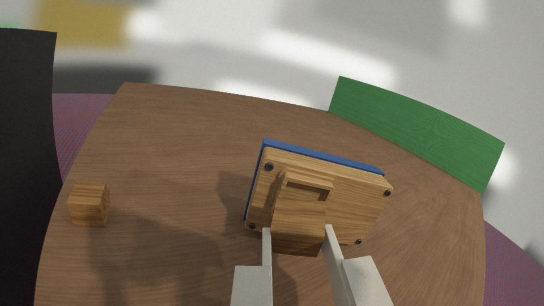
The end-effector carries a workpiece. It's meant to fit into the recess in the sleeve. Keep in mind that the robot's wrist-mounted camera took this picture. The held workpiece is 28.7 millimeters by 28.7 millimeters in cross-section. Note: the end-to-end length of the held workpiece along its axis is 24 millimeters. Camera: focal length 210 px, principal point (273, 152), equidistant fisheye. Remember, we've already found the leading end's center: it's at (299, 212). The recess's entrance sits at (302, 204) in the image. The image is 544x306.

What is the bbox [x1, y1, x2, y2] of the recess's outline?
[275, 181, 330, 223]

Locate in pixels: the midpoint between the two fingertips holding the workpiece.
(296, 236)

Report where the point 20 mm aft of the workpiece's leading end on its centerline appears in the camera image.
(296, 239)

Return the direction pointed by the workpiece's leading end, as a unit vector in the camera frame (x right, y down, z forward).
[0.17, -0.62, 0.76]

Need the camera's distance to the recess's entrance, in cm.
14.4 cm

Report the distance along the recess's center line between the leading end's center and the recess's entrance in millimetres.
9.5 mm

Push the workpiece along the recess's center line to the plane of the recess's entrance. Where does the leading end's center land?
(298, 203)

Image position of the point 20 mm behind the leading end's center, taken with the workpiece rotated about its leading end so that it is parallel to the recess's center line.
(303, 233)

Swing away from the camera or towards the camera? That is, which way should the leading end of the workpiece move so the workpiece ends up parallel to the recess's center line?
Away

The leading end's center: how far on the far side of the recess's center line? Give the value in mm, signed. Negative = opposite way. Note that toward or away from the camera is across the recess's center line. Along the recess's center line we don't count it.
-1.0

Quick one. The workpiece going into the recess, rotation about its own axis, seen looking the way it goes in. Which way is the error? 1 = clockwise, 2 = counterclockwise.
2

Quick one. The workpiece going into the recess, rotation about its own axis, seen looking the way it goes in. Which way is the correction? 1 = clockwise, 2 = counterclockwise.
1

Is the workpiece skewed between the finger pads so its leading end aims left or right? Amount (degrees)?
Right, 11°
